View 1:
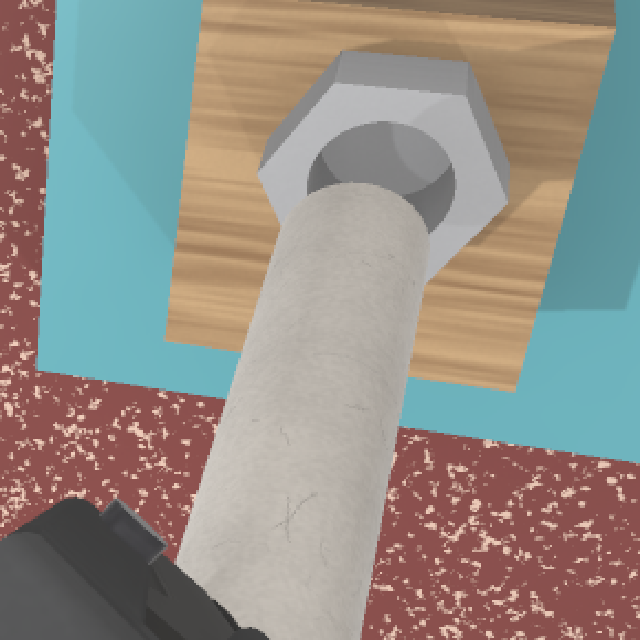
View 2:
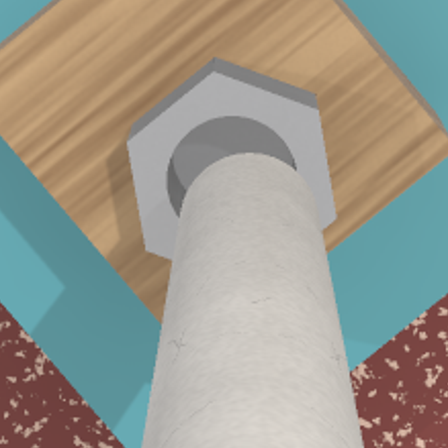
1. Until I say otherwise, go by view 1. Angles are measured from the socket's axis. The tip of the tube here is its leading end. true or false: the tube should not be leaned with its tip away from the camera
false

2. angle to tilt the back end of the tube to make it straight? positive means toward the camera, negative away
+2°

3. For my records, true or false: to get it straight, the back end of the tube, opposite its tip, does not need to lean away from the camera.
True

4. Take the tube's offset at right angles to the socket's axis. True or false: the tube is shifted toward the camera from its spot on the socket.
True

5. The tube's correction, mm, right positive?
2 mm
